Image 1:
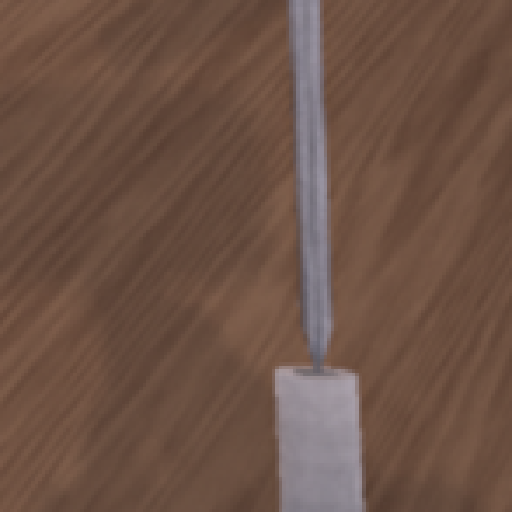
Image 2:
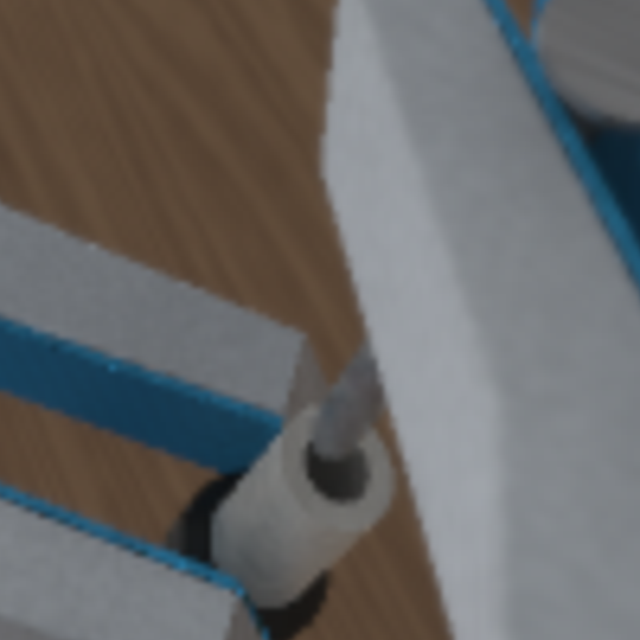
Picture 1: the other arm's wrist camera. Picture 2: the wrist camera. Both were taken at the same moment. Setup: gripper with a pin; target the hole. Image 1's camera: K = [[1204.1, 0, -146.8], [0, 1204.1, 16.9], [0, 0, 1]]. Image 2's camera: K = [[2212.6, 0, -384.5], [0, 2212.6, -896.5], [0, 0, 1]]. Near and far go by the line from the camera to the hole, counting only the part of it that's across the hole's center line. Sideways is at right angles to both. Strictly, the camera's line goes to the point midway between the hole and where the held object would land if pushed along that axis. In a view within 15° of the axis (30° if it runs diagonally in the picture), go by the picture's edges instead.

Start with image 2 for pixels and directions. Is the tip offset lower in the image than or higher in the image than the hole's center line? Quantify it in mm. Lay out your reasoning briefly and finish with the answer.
Tip at (318, 452), hole at (336, 466)
Gap along the axis ≈ 0.2 mm
Pushed straight in, it lands at (318, 452)
Its miss has a component of 14.2 px up in the image
Scale that way ≈ 20.34 px/mm
Offset = 14.2 / 20.34 = 0.7 mm
So: 0.7 mm higher

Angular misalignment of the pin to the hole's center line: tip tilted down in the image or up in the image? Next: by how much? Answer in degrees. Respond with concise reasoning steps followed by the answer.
Tip at (318, 452)
50 mm back along its center line: (566, 117)
If it were straight, that would be at (601, 135)
The difference has a component of 19.3 px up in the image
At about 26.23 px/mm, that's 19.3 / 26.23 = 0.7 mm
Its rear end leans asin(0.7 / 50) = 1° that way, so its tip points down in the image
So: 1° down

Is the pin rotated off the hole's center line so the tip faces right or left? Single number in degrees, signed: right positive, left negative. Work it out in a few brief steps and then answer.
Tip at (318, 452)
50 mm back along its center line: (566, 117)
If it were straight, that would be at (601, 135)
The difference has a component of 29.6 px left
At about 24.18 px/mm, that's 29.6 / 24.18 = 1.2 mm
Its rear end leans asin(1.2 / 50) = 1° that way, so its tip points right
So: 1

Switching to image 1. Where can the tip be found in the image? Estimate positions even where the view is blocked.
(318, 373)

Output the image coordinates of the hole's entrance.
(315, 372)

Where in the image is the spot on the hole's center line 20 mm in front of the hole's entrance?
(304, 129)

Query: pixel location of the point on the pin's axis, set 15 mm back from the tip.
(311, 187)

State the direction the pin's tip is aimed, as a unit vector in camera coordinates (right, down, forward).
[0.00, 1.00, -0.10]

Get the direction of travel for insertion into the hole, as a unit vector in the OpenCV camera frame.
[0.00, 0.99, -0.12]

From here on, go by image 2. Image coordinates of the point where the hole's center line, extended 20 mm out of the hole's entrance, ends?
(431, 366)

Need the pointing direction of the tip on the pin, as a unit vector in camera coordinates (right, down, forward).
[0.02, 0.71, 0.71]

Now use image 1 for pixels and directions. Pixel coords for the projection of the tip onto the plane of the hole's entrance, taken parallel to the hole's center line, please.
(318, 375)
